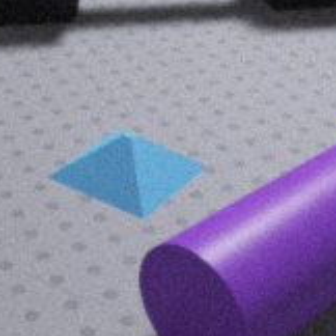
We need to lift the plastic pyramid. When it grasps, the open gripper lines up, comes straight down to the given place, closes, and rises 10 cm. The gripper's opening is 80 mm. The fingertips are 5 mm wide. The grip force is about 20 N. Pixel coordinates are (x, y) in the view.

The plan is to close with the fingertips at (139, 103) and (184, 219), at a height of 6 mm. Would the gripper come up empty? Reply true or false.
true
